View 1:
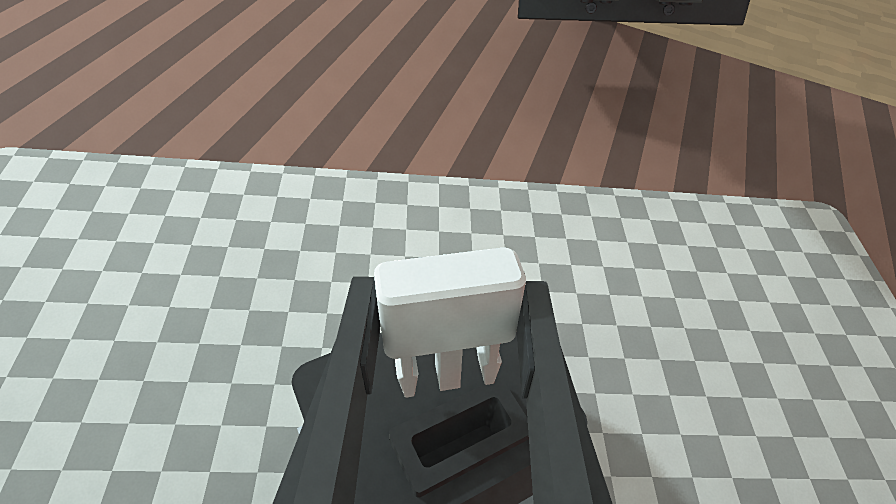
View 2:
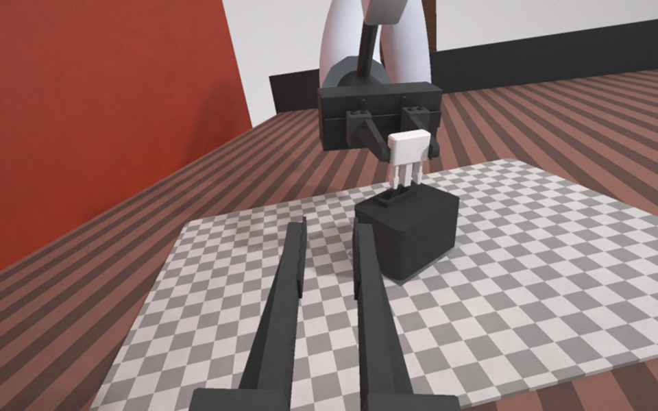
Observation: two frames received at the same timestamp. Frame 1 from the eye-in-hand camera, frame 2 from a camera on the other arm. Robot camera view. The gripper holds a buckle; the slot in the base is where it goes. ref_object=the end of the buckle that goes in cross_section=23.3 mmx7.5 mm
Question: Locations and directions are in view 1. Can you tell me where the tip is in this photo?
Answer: [447, 376]

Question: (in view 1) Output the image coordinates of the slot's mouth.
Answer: [462, 430]

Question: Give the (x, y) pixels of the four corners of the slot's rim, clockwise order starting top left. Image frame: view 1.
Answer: [408, 437], [496, 395], [513, 424], [424, 470]

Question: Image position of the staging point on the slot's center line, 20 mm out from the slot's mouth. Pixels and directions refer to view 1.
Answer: [470, 393]

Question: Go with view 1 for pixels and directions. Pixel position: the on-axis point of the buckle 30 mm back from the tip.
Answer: [449, 295]

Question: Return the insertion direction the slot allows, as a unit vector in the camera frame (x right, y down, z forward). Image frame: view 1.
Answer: [-0.07, 0.65, 0.76]

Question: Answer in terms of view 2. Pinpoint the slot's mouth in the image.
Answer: [394, 193]

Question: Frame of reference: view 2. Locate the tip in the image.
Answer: [404, 184]

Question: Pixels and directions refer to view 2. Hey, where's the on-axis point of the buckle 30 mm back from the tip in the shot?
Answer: [408, 144]

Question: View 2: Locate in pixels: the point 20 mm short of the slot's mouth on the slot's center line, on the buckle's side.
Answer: [394, 168]

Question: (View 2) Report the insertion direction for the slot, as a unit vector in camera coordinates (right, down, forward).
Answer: [0.09, 0.87, 0.48]

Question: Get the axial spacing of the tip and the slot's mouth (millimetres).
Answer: 10.5 mm

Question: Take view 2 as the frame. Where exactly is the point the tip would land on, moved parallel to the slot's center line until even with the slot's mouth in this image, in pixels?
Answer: [404, 197]

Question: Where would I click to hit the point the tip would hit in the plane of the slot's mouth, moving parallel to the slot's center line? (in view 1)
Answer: [444, 396]

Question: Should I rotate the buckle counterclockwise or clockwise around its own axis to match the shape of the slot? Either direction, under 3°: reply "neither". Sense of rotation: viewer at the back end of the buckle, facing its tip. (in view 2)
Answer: counterclockwise

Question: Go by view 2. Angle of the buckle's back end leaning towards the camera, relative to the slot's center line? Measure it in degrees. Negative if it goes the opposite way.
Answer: 2

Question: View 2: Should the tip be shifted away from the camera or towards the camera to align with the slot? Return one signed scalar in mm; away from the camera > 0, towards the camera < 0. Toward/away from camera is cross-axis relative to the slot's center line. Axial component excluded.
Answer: 6.7

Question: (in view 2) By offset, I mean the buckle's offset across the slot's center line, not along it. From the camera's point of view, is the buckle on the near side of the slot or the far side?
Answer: The near side.

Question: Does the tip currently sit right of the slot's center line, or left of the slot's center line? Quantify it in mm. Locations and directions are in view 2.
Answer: right, 6.9 mm

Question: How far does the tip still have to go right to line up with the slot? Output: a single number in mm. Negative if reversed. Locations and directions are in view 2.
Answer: -6.9

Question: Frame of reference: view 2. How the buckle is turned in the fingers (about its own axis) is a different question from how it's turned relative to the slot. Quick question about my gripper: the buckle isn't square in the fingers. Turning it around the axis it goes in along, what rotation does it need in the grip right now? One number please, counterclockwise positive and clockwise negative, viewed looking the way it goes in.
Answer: -12°

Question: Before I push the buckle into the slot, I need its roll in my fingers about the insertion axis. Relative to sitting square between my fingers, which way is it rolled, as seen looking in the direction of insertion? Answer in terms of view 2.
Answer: Counterclockwise

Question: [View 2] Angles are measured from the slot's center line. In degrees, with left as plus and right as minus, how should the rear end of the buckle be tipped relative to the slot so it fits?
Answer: +4°

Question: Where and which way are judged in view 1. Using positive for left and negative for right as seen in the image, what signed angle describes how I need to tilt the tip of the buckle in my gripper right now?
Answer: 4°

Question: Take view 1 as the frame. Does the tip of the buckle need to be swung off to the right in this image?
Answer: No.
